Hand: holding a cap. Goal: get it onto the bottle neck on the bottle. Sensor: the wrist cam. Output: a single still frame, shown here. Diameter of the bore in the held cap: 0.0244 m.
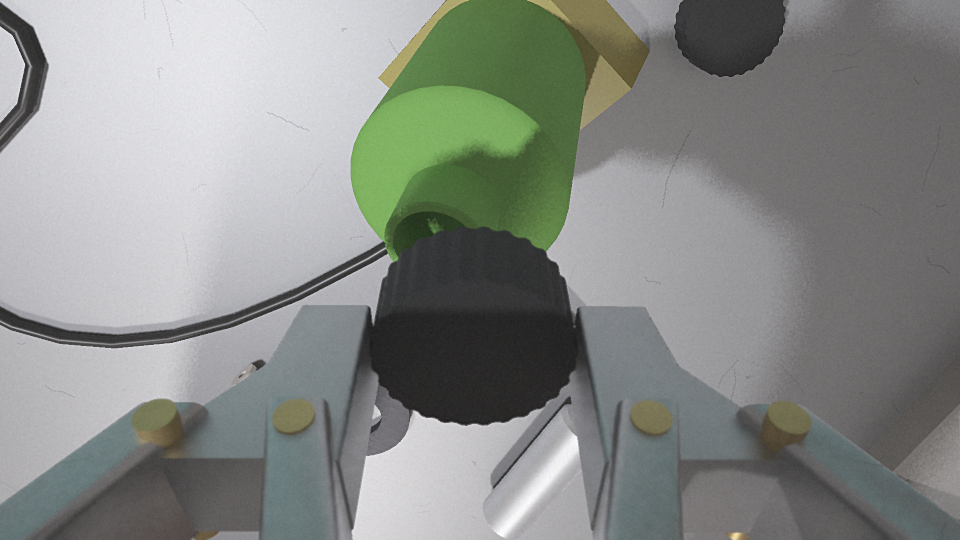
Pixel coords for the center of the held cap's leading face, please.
(474, 304)
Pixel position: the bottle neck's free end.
(435, 248)
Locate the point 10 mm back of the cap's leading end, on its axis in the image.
(473, 350)
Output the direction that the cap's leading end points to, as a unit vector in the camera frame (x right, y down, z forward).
[0.00, -0.62, 0.79]
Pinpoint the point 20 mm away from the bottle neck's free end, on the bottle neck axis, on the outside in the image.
(409, 313)
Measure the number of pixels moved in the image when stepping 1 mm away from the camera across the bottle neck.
3.7
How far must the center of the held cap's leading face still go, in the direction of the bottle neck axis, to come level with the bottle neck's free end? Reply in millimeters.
30.5 mm
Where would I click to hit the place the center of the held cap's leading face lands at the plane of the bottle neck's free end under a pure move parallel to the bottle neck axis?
(504, 196)
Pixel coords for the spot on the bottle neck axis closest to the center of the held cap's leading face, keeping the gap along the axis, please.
(393, 355)
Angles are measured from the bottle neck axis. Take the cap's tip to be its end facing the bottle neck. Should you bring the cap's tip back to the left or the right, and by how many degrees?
The right, 10°
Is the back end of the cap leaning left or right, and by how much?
Right, 10°
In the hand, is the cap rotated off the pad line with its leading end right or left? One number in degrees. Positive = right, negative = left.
0
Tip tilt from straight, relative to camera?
4° away from the camera.
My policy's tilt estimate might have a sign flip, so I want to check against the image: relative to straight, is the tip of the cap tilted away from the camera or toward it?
The tip is tilted away from the camera.
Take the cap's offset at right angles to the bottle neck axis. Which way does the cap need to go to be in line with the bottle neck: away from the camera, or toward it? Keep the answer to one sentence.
It needs to go away from the camera.
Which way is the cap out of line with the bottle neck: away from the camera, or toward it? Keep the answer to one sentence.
It is out of line toward the camera.
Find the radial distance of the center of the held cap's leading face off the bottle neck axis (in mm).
20.2 mm
